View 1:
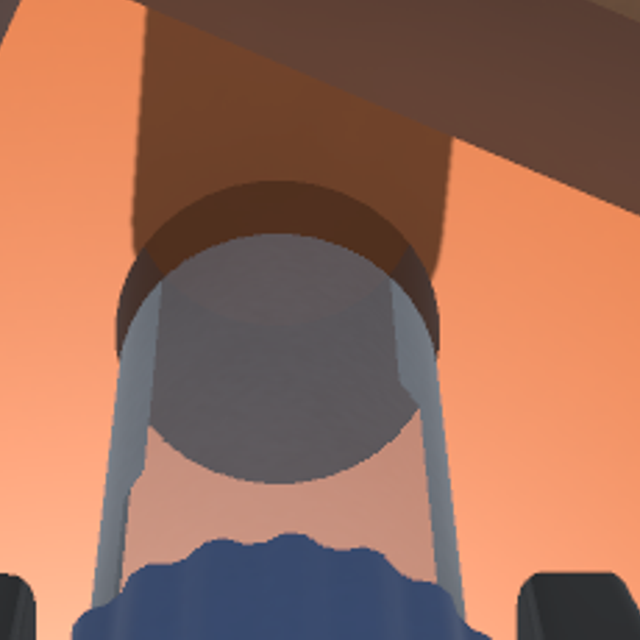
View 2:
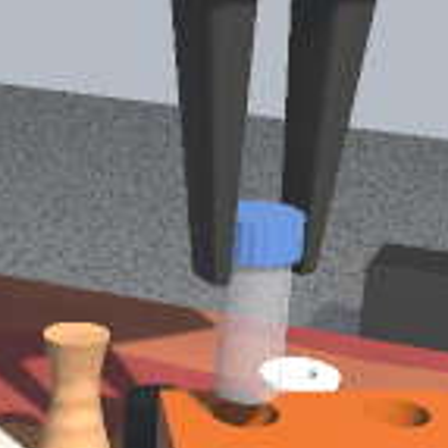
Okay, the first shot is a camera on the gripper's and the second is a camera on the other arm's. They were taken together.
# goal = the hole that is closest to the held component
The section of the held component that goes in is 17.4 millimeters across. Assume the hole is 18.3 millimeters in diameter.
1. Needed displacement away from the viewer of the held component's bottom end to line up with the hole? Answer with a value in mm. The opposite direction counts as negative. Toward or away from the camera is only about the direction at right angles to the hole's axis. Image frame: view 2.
0
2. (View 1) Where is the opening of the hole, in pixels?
(277, 333)
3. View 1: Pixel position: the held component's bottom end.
(278, 376)
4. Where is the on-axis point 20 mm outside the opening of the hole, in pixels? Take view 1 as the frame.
(279, 503)
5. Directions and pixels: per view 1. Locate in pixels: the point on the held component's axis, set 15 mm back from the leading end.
(277, 507)
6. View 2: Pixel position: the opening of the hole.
(244, 412)
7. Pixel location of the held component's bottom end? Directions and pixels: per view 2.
(246, 393)
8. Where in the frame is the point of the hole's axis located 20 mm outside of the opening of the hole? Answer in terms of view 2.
(250, 341)
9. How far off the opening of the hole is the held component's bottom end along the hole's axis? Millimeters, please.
5 mm
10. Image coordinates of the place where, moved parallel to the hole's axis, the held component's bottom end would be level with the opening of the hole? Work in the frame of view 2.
(244, 412)
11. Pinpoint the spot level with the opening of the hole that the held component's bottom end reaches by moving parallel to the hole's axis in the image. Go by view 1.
(277, 333)
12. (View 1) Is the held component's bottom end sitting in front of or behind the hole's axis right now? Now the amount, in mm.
0 mm
